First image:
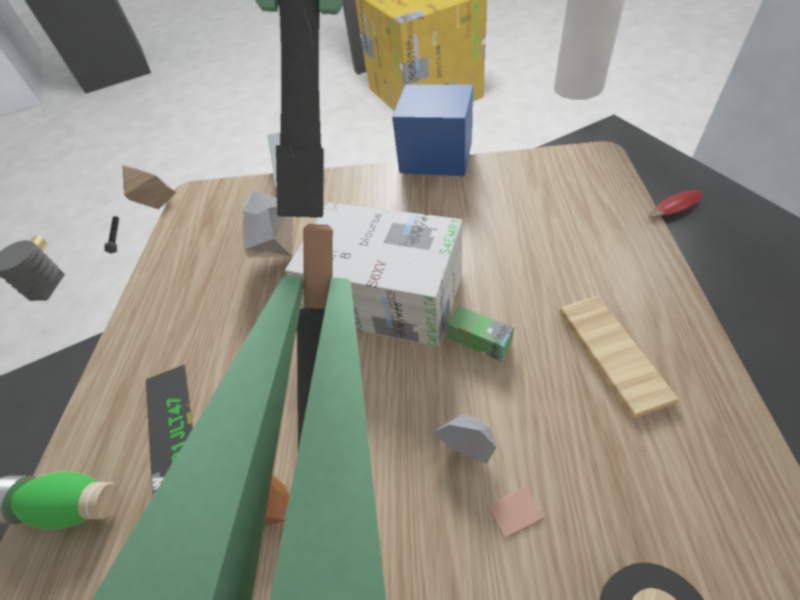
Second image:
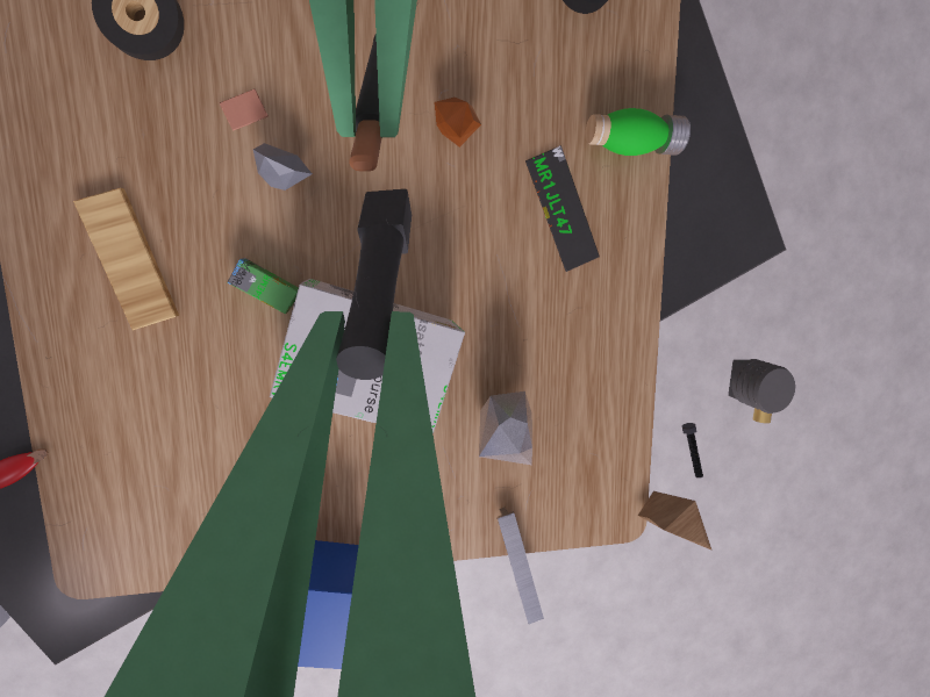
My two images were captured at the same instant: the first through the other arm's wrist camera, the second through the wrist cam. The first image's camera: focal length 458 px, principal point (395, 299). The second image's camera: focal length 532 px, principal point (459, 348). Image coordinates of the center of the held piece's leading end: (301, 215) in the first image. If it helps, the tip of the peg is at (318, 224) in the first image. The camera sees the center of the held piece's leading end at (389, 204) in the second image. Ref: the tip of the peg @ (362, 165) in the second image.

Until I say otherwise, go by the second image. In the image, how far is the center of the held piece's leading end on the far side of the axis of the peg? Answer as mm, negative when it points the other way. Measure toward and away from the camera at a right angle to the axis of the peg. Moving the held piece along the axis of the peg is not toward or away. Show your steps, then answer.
The second image: leading end at (389, 204), peg at (362, 165)
The first image: leading end at (301, 215), peg at (318, 224)
Let g be the gap along the axis, d the offset away from the second image's camera, and s the offset to the right in the second image
s ≈ 11.3 mm
In the second image it looks 10.6 mm out along the axis: 0.52 g + 0.85 d - 0.05 s = 10.6
In the first image it looks 2.7 mm out along the axis: 1.0 g + 0.06 d + 0.03 s = 2.7
Solving: g = 1.6 mm, d = 12.1 mm
Answer: 12.1
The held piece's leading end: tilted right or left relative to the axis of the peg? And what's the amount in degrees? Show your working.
Leading end at (389, 204)
50 mm back along its center line: (374, 293)
If it were straight, that would be at (376, 298)
The difference has a component of 2.9 px left
At about 3.35 px/mm, that's 2.9 / 3.35 = 0.9 mm
Its rear end leans asin(0.9 / 50) = 1° that way, so its leading end points right
Answer: 1° right
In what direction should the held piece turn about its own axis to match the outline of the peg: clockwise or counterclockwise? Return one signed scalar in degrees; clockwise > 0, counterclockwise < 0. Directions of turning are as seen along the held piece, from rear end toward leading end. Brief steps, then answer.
Across its leading end, its midline runs from (368, 205) to (409, 202)
Matched to the peg, that would run from (368, 203) to (410, 204)
So it's rolled about 6° counterclockwise
Answer: 6
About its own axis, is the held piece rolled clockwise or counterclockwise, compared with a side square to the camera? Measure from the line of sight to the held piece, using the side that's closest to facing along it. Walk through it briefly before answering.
Across its leading end, its midline runs from (368, 205) to (409, 202)
Square to the camera, that would run from (368, 199) to (409, 208)
So it's rolled about 19° counterclockwise
Answer: Counterclockwise
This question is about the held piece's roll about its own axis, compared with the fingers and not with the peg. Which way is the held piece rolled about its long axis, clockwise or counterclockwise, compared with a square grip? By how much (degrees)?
6° counterclockwise
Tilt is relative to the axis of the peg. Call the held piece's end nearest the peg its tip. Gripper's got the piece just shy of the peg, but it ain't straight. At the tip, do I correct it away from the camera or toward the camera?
Toward
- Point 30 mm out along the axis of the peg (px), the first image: (318, 124)
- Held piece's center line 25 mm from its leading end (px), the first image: (300, 140)
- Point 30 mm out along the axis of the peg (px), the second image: (352, 216)
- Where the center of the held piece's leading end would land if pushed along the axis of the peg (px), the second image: (389, 201)
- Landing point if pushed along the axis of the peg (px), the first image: (301, 220)
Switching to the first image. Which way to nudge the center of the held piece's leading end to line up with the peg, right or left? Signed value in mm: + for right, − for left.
5.5
